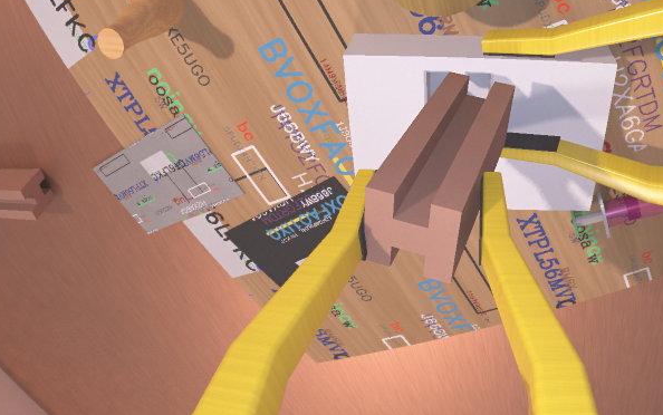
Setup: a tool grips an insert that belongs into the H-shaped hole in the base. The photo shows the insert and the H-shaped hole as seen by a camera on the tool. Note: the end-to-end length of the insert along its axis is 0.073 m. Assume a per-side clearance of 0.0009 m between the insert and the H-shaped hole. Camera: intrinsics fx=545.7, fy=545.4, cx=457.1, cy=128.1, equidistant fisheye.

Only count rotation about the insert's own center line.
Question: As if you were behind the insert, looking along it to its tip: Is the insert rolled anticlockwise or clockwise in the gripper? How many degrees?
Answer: 7 degrees clockwise

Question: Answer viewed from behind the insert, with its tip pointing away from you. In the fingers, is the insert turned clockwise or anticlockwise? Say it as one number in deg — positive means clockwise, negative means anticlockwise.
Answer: +7

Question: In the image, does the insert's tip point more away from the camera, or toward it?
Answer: away
